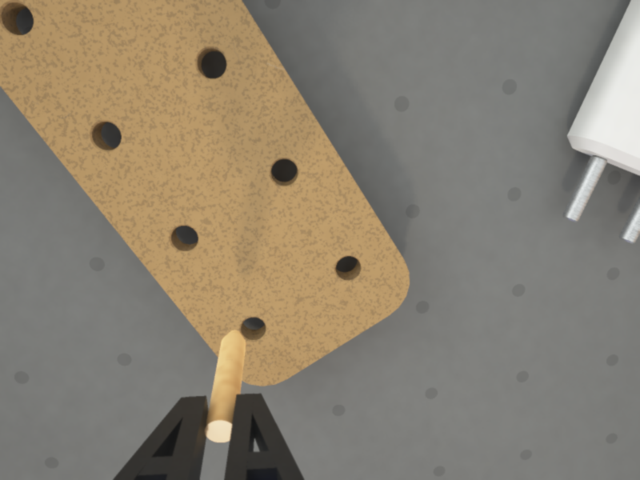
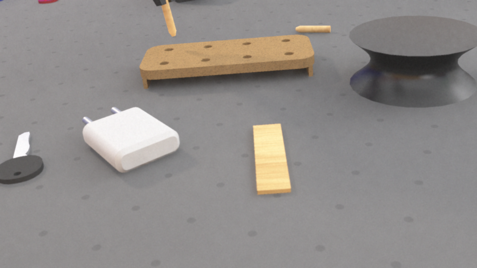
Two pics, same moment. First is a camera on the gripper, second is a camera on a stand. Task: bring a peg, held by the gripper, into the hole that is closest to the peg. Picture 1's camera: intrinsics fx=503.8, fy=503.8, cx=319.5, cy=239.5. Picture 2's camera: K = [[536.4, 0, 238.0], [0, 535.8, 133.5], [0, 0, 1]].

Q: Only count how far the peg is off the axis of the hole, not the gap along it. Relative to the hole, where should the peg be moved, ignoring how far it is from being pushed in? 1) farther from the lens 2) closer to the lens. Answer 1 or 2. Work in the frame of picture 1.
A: 1
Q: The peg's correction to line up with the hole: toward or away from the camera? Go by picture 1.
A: Away
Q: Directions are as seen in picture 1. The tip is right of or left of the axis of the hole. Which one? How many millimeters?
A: left, 4 mm
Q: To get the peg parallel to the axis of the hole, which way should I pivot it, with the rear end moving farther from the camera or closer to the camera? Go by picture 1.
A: closer
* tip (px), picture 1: [234, 334]
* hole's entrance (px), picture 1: [253, 329]
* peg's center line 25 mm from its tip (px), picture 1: [223, 412]
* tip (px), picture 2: [173, 35]
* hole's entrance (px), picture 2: [169, 49]
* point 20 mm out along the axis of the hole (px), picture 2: [165, 24]
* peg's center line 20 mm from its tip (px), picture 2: [166, 9]
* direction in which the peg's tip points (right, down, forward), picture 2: [0.23, 0.91, 0.34]
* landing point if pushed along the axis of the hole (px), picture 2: [175, 48]
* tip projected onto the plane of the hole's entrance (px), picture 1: [237, 318]
